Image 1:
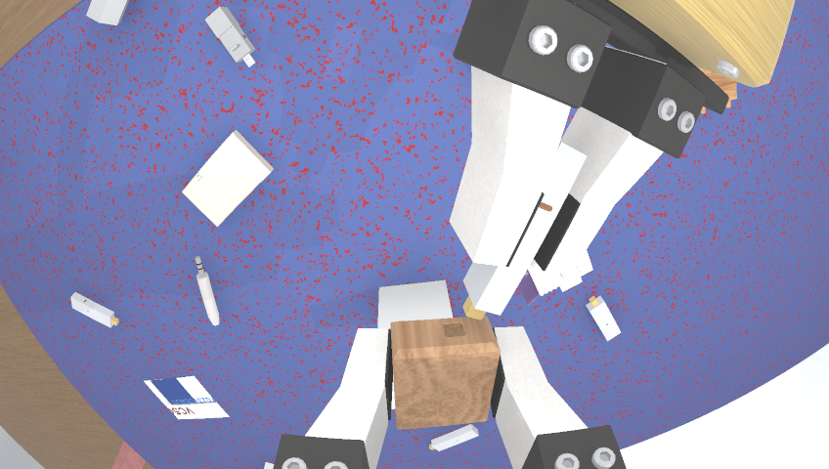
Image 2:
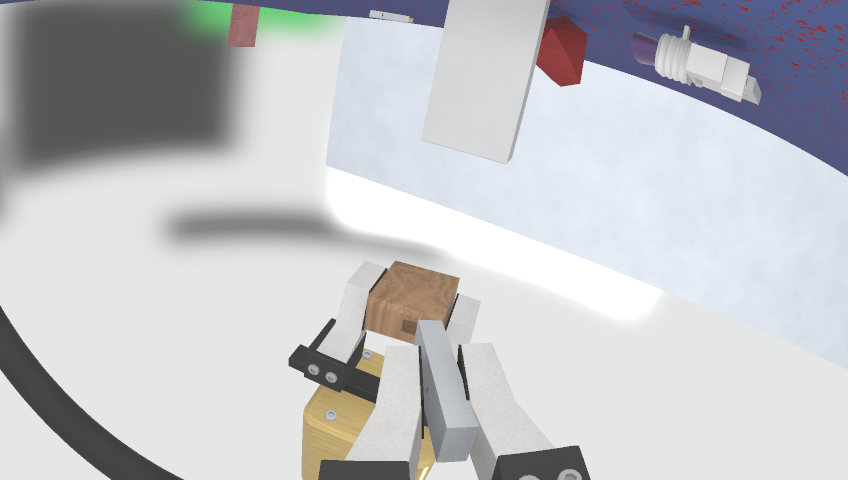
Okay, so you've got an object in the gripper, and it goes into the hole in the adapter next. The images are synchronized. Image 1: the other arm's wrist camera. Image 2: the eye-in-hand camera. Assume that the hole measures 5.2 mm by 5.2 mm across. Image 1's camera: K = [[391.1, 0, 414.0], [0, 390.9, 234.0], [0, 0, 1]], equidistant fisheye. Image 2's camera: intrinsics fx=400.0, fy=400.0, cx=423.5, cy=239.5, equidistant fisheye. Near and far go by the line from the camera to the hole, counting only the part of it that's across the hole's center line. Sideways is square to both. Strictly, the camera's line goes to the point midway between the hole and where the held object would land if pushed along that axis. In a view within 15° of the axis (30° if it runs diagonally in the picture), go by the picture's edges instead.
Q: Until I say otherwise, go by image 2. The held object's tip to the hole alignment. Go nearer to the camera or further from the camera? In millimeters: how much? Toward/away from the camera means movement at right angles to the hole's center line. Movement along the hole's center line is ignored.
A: further, 4.2 mm
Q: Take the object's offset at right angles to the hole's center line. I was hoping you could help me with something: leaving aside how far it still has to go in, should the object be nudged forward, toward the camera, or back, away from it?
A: back
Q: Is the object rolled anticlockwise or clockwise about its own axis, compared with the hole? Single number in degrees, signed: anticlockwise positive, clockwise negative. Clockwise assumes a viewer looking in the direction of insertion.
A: +1
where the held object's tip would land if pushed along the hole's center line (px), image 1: [471, 319]
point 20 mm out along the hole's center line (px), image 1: [458, 261]
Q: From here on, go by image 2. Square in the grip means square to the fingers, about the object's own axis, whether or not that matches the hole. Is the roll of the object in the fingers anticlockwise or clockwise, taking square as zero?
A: clockwise
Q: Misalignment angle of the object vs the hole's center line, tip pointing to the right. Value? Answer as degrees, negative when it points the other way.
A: -22
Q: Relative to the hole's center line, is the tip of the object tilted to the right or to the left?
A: left
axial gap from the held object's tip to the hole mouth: 2.2 mm
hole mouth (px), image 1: [454, 329]
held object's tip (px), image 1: [472, 313]
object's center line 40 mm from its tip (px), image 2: [450, 421]
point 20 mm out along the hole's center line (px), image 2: [389, 364]
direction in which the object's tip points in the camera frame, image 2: [-0.16, -0.38, 0.91]
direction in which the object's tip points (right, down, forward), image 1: [-0.38, 0.86, 0.34]
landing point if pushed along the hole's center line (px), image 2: [425, 324]
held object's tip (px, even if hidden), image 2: [424, 327]
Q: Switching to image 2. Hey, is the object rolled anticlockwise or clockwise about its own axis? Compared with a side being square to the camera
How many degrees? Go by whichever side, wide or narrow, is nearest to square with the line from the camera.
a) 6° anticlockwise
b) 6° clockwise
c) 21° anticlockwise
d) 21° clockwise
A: d
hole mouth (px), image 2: [409, 327]
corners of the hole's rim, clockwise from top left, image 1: [442, 323], [462, 322], [466, 335], [445, 336]
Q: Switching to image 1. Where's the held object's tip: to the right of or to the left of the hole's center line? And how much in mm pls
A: right, 4.2 mm
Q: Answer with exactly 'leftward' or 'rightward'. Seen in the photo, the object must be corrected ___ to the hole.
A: leftward
